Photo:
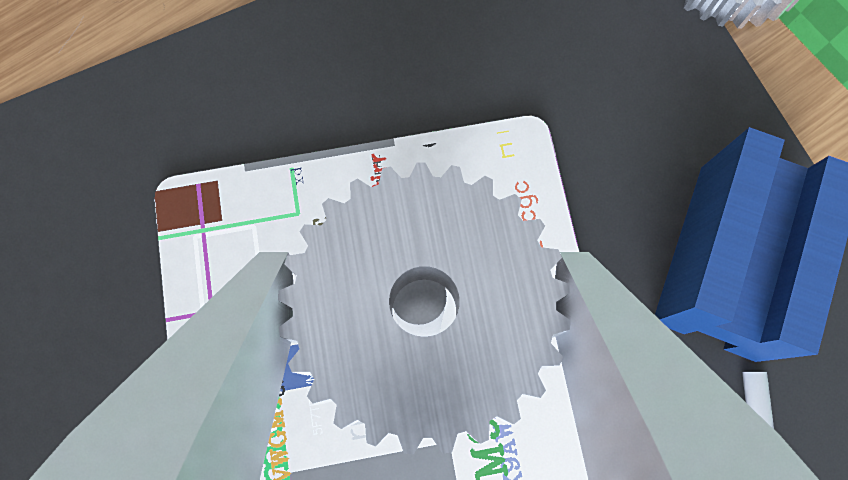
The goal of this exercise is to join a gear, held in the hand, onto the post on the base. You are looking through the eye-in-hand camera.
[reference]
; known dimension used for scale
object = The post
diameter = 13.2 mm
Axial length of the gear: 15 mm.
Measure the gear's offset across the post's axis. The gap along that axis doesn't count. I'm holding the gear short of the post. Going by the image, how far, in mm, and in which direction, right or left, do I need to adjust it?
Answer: 1.3 mm, left

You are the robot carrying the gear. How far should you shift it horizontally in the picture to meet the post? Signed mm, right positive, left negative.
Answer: -1.3 mm

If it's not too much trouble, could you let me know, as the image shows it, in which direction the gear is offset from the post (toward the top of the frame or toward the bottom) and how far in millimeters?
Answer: Toward the bottom of the frame, 4.6 mm
